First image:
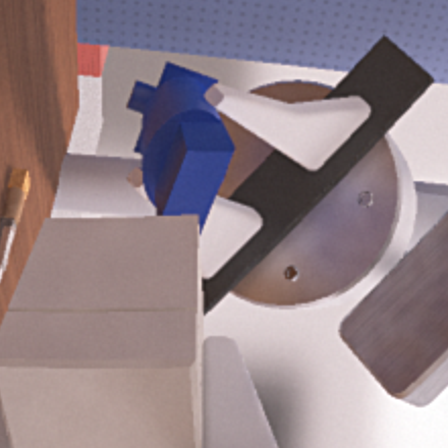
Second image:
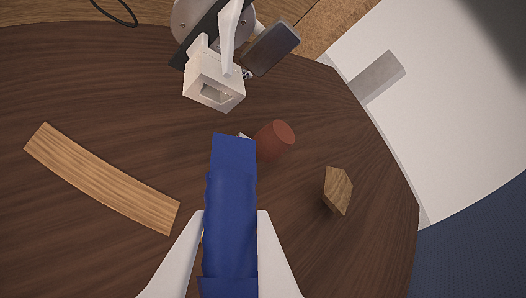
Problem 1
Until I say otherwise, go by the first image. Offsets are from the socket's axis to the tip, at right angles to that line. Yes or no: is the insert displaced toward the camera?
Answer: Yes

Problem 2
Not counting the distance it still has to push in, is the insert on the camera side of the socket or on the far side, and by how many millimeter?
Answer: On the camera side, 3.5 mm.

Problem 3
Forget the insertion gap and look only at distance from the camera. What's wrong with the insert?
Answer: Too close to the camera.

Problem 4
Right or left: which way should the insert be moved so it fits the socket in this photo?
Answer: left

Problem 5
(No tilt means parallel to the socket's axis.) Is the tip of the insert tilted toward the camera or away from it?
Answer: toward

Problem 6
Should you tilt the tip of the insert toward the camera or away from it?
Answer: away

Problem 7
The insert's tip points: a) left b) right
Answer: b
